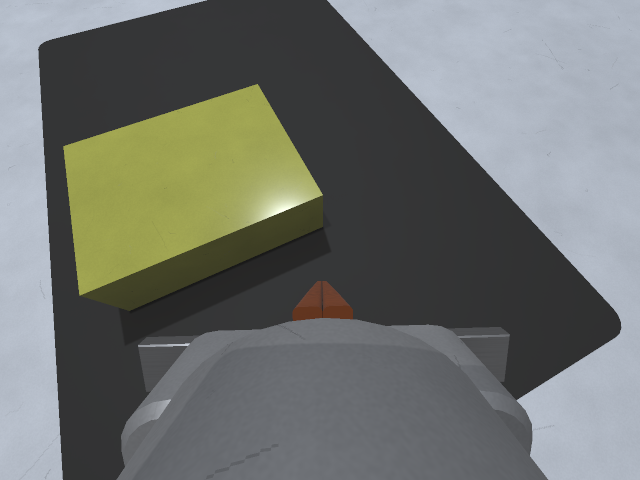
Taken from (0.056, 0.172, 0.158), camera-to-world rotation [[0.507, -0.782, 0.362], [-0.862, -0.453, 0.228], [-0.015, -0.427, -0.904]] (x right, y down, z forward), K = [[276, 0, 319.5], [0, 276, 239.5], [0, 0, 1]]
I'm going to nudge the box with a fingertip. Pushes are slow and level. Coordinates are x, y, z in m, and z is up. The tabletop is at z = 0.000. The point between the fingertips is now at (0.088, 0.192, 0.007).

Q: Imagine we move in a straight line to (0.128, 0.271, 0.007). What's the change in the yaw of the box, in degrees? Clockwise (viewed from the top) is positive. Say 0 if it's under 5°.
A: -24

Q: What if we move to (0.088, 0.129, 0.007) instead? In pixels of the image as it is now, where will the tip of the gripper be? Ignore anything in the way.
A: (430, 359)
